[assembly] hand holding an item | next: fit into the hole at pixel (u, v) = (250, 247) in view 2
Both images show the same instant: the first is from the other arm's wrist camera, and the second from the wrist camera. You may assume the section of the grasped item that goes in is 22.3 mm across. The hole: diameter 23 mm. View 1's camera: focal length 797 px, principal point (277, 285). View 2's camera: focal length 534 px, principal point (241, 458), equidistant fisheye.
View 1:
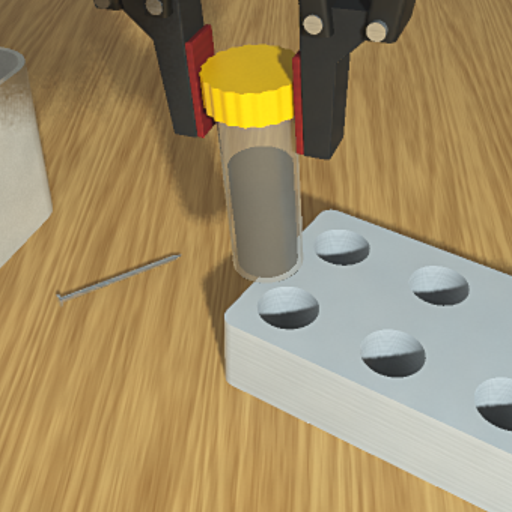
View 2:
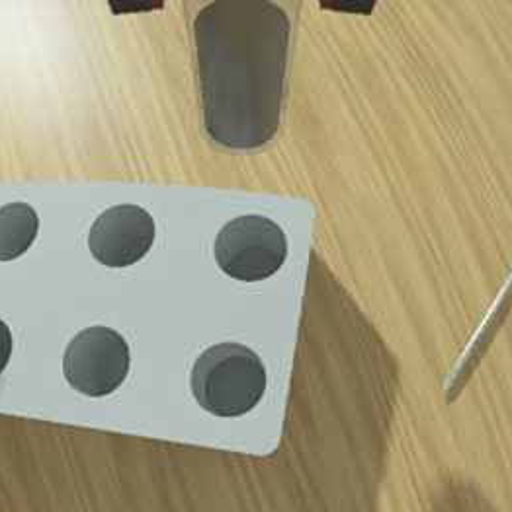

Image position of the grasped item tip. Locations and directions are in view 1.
(268, 261)
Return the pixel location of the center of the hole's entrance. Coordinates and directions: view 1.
(288, 307)
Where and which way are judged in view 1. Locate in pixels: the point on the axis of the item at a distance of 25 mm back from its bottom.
(263, 198)
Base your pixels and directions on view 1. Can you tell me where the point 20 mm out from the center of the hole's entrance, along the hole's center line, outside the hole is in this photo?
(290, 266)
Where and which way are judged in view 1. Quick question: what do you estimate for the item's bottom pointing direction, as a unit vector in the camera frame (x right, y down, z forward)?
[0.05, 0.74, 0.67]
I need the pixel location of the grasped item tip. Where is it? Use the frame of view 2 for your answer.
(241, 123)
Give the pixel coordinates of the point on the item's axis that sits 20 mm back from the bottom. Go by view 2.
(241, 75)
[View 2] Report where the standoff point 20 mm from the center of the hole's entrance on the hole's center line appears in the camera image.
(245, 222)
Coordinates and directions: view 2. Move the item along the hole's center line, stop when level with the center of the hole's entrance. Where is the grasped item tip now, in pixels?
(251, 187)
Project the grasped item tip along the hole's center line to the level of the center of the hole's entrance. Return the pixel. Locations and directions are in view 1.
(265, 345)
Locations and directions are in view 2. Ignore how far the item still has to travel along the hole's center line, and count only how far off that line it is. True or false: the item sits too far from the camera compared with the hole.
True
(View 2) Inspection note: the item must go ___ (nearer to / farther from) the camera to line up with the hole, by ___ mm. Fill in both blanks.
Nearer to, 20.9 mm
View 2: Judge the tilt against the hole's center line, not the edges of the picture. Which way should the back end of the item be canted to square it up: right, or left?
It should be canted left.
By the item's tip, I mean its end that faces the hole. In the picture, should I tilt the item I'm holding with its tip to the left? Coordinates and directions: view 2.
No
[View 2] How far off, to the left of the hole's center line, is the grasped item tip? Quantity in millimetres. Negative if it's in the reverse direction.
-3.3
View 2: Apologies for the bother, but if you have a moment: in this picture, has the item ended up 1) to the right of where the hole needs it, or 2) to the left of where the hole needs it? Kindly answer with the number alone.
1
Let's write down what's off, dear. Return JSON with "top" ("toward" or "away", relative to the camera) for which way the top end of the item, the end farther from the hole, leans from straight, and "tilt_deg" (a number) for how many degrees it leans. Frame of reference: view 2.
{"top": "away", "tilt_deg": 2}
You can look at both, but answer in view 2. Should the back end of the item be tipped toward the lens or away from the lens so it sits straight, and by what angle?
Toward the lens, 2°
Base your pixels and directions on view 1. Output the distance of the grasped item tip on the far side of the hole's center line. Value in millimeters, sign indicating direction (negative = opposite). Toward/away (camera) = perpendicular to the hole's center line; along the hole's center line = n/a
-19.8
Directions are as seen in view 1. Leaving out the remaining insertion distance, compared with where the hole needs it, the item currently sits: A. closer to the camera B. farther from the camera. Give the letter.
A
